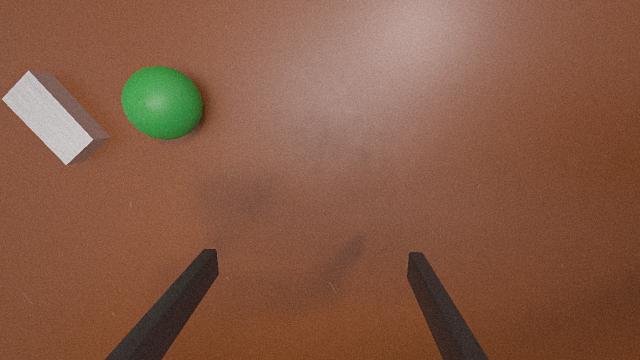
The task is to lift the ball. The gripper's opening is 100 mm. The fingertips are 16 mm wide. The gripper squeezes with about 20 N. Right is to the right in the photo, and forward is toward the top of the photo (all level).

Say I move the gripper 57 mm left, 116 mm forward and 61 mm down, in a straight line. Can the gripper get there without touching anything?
No.

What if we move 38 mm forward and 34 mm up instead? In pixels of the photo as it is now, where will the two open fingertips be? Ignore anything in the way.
(178, 218) and (436, 222)

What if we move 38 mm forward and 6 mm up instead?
(207, 196) and (416, 198)
